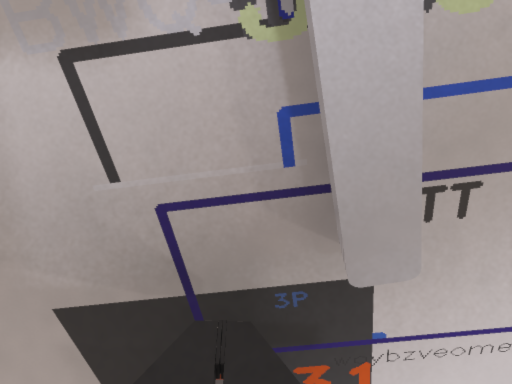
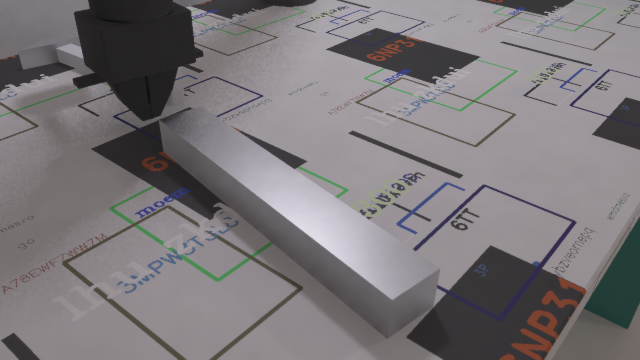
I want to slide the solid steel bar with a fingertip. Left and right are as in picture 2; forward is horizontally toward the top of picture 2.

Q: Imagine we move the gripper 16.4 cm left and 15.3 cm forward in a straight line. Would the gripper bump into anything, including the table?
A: Yes
